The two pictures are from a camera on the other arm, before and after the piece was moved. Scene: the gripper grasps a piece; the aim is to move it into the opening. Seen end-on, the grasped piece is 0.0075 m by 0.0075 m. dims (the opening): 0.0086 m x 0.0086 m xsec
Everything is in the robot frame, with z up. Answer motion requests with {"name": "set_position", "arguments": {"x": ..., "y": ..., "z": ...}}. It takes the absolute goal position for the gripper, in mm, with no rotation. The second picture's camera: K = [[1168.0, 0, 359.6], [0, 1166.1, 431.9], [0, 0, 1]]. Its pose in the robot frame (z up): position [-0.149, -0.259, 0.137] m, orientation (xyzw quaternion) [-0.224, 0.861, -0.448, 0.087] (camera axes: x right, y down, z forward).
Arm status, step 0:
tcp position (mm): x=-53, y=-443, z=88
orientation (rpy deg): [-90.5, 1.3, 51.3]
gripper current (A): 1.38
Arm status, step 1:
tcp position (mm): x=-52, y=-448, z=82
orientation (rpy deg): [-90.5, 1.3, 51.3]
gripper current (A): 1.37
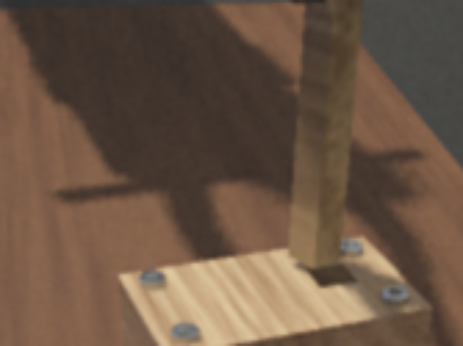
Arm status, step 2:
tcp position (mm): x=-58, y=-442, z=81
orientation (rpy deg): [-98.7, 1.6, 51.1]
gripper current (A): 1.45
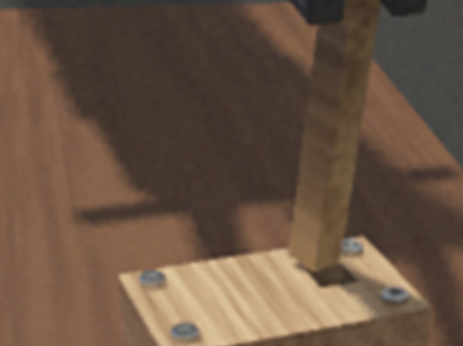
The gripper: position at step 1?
x=-52, y=-448, z=82
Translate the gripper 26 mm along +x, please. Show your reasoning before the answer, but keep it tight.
Now at x=-58, y=-442, z=81
Move by x=26, y=0, z=0
x: -58 + 26 = -32
y: -442 + 0 = -442
z: 81 + 0 = 81
So: {"name": "set_position", "arguments": {"x": -32, "y": -442, "z": 81}}
